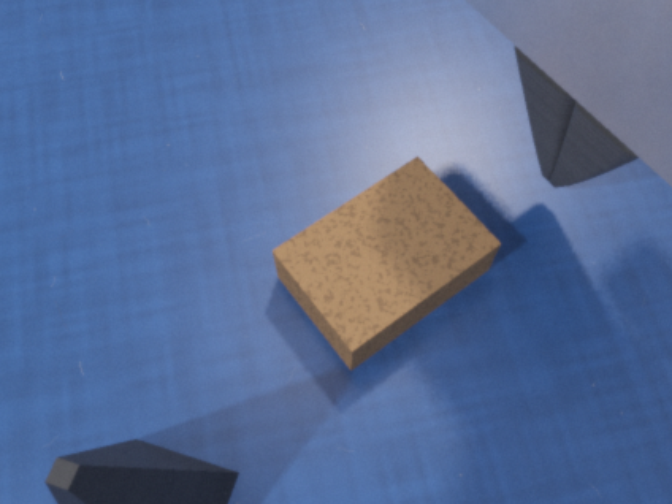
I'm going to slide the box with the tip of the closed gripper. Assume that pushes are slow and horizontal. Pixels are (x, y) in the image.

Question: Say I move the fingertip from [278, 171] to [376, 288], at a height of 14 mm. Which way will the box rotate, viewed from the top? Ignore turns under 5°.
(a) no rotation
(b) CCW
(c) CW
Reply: b
